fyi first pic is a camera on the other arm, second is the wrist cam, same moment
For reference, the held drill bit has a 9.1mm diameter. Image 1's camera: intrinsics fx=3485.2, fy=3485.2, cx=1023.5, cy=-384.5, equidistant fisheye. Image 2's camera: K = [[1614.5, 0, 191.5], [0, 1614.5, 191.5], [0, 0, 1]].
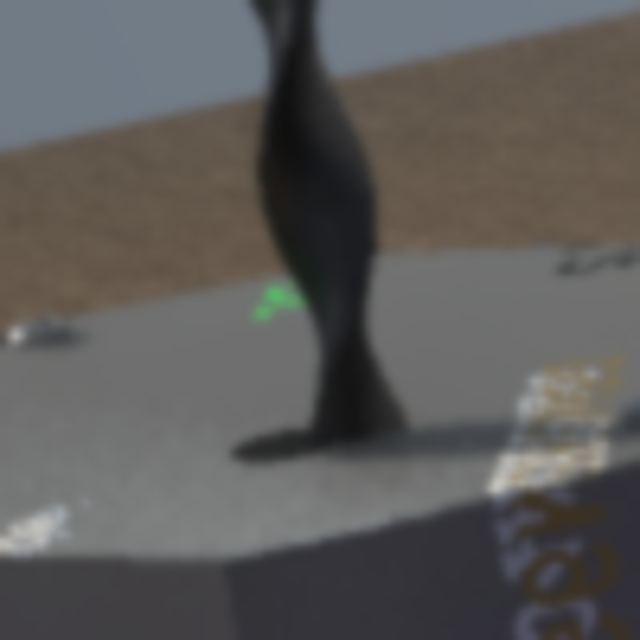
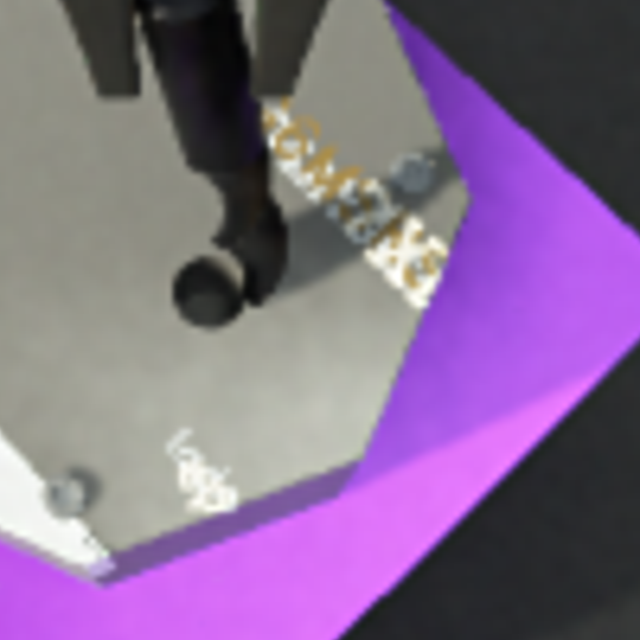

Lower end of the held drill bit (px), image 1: [361, 438]
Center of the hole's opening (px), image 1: [289, 444]
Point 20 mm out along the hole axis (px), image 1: [245, 194]
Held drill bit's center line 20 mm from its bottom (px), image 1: [315, 180]
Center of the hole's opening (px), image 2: [209, 292]
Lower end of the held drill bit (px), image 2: [260, 273]
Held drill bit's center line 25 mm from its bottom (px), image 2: [239, 197]
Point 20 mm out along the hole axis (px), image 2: [211, 249]
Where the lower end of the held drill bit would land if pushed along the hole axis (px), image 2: [260, 275]
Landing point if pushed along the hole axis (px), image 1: [362, 445]
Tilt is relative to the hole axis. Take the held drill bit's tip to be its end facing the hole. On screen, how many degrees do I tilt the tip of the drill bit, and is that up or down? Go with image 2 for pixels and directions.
5°, up
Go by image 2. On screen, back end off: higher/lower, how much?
Higher, 5°
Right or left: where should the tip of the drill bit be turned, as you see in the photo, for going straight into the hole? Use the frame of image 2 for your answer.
left
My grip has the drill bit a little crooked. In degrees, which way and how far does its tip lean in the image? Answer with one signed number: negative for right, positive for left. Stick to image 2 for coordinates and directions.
-7°
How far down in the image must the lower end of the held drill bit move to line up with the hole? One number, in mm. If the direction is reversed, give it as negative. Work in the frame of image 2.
+2
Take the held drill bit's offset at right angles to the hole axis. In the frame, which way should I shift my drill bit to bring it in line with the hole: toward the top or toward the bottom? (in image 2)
bottom
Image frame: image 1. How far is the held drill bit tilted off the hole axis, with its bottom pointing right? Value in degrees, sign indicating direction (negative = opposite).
0
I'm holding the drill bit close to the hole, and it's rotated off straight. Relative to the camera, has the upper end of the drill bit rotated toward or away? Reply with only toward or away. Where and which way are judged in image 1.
away
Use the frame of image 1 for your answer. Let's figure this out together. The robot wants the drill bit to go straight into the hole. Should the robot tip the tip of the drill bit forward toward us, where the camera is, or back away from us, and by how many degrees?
Back away from us, 9 degrees.
